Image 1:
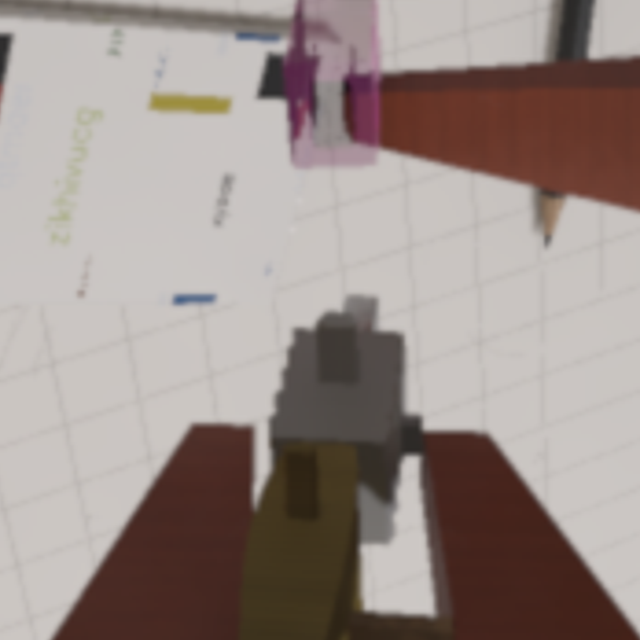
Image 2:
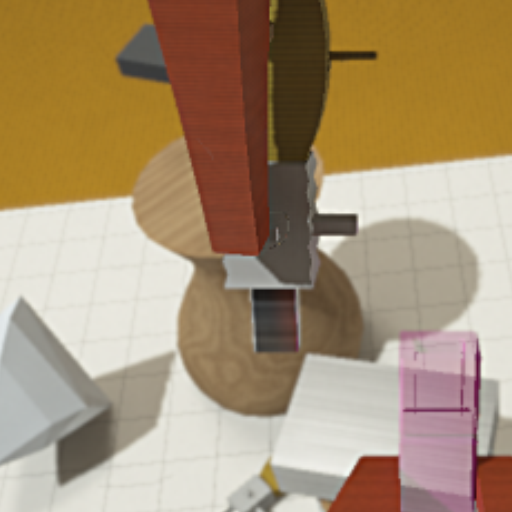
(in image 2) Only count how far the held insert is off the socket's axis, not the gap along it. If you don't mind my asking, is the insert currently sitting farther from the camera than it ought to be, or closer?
closer

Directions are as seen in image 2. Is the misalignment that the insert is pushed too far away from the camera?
No

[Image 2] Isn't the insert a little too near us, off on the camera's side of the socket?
Yes

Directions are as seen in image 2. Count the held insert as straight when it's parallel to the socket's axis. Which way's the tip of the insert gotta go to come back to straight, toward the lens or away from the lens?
Away

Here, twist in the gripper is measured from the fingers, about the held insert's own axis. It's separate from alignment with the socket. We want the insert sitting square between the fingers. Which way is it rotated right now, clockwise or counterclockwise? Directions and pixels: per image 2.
Right now it's rotated counterclockwise, by 5°.

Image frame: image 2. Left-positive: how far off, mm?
18.2 mm

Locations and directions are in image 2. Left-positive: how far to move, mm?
-18.2 mm

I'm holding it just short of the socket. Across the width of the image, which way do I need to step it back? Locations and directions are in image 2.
To the right.
